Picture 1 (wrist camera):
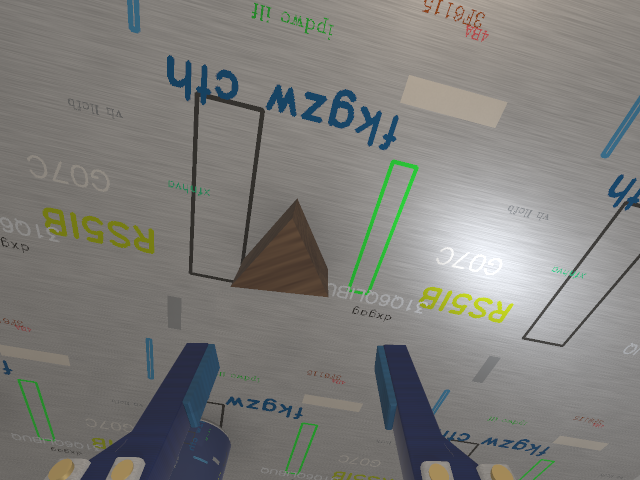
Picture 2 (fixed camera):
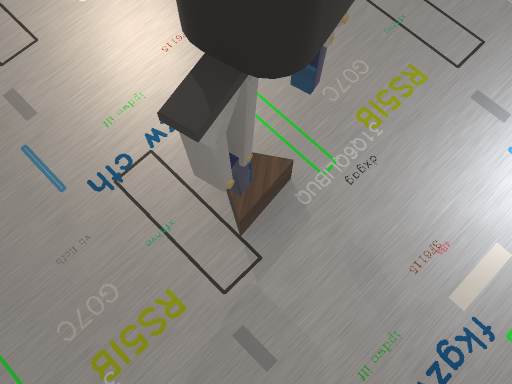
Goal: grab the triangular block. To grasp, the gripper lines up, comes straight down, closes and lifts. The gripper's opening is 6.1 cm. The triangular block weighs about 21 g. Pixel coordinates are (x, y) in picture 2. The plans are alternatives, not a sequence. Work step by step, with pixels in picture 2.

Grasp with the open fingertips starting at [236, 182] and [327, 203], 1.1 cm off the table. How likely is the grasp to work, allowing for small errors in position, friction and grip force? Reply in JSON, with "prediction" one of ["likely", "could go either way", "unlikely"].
Way in: a finger hits the triangular block at [229, 178].
Answer: {"prediction": "unlikely"}

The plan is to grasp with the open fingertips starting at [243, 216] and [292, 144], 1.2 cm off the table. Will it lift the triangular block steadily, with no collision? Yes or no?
Way in: a finger hits the triangular block at [234, 205].
Answer: No
